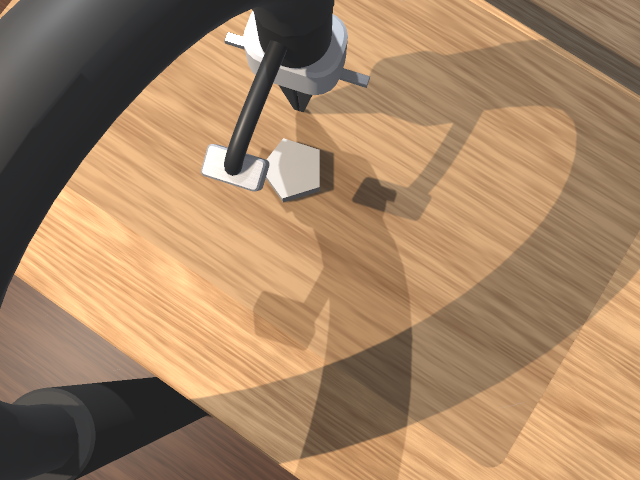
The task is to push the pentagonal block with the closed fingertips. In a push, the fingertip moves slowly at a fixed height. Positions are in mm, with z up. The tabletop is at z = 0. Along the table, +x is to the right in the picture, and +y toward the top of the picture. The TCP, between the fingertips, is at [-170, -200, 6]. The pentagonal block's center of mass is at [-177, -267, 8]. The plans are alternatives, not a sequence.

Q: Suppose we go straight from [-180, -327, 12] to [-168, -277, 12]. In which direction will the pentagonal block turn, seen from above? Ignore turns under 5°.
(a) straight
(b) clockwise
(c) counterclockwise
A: c

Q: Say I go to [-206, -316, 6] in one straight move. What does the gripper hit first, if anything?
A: The pentagonal block

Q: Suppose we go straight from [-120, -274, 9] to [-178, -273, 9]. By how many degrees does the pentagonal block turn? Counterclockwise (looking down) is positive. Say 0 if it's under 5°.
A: -24

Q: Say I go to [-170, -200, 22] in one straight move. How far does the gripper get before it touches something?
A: All the way

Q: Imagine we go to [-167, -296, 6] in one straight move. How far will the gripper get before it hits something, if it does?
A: About 37 mm

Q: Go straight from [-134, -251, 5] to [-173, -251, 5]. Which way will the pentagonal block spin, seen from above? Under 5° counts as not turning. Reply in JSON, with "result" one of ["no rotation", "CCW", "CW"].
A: {"result": "CCW"}

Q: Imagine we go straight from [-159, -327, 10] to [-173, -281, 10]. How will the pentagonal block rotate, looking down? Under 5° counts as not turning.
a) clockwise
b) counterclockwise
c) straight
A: c

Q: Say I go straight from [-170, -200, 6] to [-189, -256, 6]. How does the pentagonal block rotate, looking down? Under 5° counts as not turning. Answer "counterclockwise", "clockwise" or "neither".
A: counterclockwise

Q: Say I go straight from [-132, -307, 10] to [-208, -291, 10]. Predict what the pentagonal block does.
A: It slides, and turns clockwise by about 20° (seen from above).

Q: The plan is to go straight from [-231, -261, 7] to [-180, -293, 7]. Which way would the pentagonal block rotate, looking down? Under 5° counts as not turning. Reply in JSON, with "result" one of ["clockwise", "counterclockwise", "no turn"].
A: {"result": "counterclockwise"}

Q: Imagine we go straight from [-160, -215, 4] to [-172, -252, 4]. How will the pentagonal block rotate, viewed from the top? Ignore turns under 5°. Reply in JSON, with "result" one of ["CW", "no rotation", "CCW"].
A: {"result": "no rotation"}

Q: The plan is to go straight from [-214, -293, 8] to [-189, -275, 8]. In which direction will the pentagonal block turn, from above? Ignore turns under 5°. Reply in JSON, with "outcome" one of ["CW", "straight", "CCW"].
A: {"outcome": "straight"}
